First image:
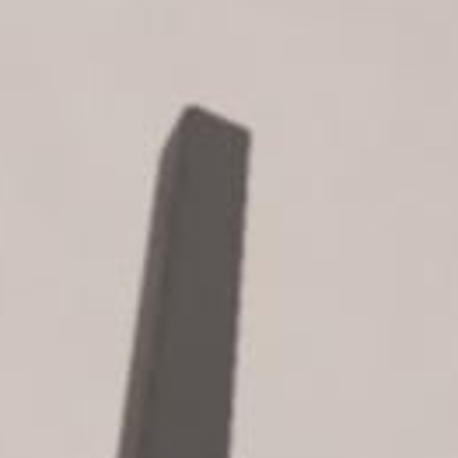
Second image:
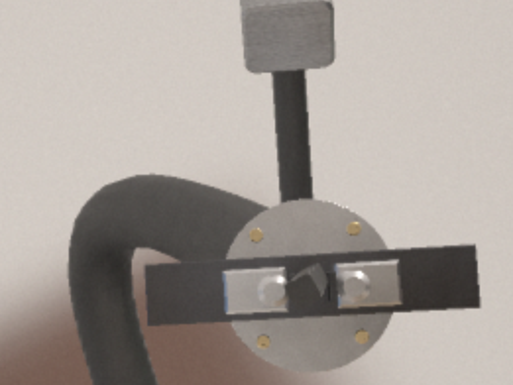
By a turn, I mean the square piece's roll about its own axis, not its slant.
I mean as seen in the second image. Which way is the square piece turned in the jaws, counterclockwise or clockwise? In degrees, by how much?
Counterclockwise, 25°
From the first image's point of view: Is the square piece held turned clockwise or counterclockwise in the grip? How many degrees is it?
Clockwise, 25°
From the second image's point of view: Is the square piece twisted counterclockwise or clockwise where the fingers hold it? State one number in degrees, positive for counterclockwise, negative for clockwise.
25
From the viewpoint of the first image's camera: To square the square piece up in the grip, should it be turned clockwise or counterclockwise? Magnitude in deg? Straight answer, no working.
Counterclockwise, 25°
